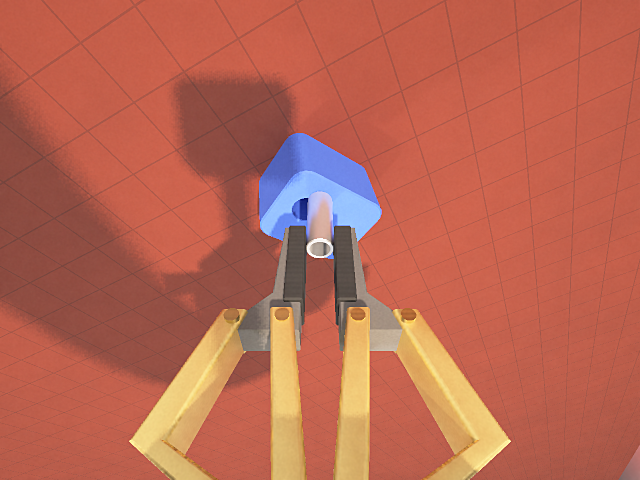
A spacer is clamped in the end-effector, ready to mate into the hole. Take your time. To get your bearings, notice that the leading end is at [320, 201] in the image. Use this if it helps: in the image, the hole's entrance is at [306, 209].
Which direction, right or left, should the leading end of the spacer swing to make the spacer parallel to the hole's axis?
left

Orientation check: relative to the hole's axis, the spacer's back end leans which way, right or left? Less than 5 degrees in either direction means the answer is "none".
left

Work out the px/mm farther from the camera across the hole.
1.7

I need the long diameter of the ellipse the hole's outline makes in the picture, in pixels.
28 px

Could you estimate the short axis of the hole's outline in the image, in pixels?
22 px

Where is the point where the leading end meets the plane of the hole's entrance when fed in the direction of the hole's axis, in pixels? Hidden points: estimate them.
[319, 200]

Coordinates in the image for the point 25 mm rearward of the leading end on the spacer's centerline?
[320, 240]

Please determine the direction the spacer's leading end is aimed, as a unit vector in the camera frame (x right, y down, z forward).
[0.00, -0.70, 0.72]

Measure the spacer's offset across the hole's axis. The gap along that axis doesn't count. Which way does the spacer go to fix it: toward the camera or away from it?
Away from the camera, 4.0 mm.

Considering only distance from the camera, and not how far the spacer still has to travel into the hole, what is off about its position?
It is too close to the camera
